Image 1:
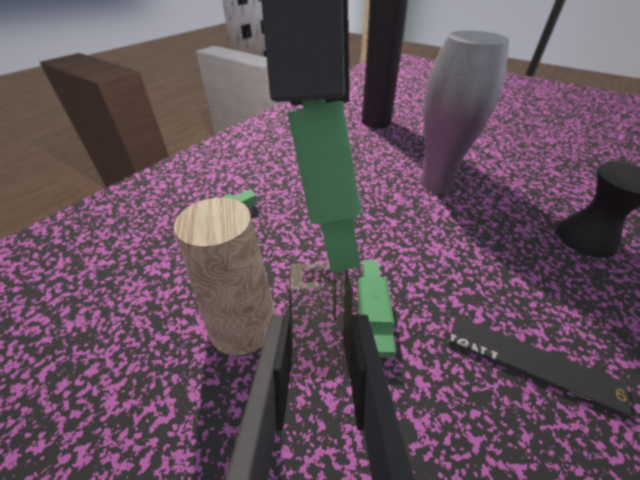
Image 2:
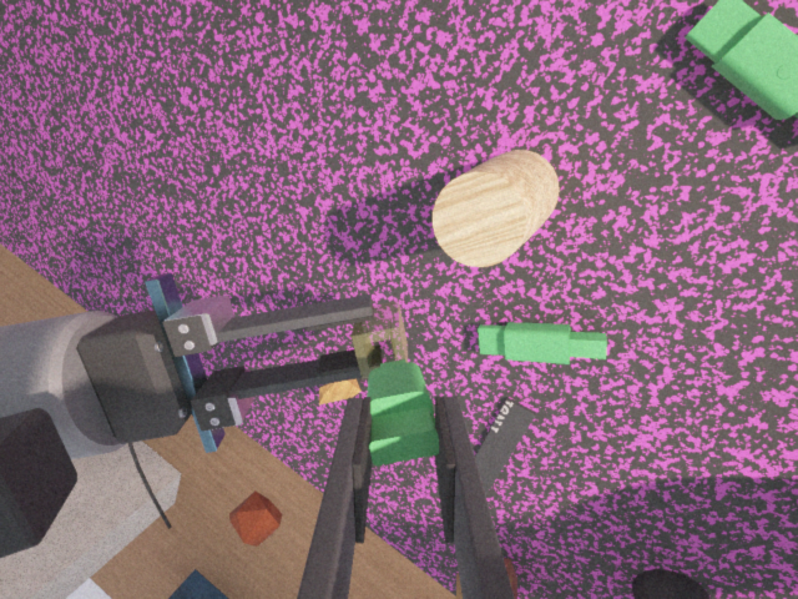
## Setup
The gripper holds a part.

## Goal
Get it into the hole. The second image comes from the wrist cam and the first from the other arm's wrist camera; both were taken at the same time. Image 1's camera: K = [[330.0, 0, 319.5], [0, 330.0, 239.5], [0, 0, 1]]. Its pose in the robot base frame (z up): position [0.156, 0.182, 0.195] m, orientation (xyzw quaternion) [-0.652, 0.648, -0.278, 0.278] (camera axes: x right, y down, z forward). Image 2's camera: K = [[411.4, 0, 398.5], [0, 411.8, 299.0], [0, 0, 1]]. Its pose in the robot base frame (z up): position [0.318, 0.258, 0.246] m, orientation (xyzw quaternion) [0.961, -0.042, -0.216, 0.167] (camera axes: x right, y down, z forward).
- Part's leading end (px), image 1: [344, 265]
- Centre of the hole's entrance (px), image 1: [319, 274]
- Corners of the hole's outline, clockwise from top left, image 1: [303, 268], [333, 267], [336, 281], [303, 281]
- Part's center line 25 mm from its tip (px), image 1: [332, 199]
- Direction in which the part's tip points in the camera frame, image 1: [0.20, 0.95, 0.25]
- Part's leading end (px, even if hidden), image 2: [394, 373]
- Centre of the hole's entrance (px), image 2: [380, 354]
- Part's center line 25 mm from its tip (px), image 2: [397, 391]
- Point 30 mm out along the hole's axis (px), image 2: [377, 389]
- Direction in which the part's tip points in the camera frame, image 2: [-0.05, -0.10, 0.99]
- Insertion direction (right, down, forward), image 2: [-0.01, -0.31, 0.95]
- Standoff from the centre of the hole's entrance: 1.6 mm
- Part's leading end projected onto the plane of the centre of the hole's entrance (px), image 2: [394, 371]
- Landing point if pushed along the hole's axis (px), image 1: [344, 269]
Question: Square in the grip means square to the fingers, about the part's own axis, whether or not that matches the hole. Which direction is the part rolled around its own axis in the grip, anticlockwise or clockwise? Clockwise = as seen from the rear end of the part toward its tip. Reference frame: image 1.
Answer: Anticlockwise
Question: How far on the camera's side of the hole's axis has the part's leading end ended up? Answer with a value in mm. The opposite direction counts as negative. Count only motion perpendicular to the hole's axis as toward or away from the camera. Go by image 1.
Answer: -5.4
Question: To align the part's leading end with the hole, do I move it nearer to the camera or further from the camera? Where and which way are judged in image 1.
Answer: Nearer
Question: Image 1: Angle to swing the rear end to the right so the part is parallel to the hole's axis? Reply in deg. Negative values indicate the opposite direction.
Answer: +12
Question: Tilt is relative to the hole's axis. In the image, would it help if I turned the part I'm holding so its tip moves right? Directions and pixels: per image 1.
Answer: No
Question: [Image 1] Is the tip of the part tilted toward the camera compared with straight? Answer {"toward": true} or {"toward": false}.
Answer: {"toward": true}
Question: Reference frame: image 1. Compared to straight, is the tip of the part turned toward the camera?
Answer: Yes
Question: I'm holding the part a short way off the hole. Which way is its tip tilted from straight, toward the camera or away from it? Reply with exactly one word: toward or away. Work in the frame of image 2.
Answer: away
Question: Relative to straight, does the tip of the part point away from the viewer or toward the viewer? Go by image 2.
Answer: away
